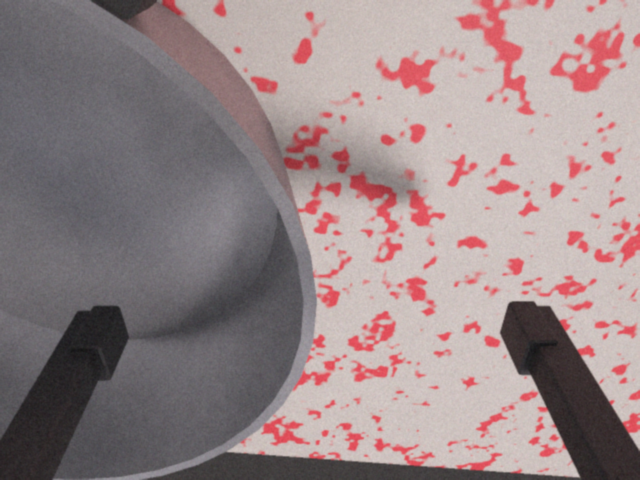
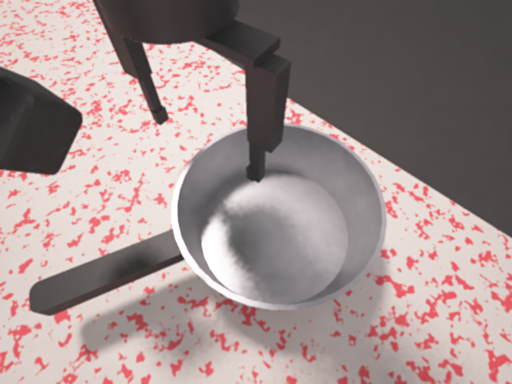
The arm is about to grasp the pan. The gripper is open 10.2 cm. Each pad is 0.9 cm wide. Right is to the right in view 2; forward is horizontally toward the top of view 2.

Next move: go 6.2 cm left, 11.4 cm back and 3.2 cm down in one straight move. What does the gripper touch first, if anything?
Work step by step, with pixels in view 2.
Path of the gripper's tip: (205, 146) to (118, 283)
Height above the table: 6.1 cm to 2.9 cm
After 7.6 cm, a finger hits the pan at (199, 261).
Answer: The pan
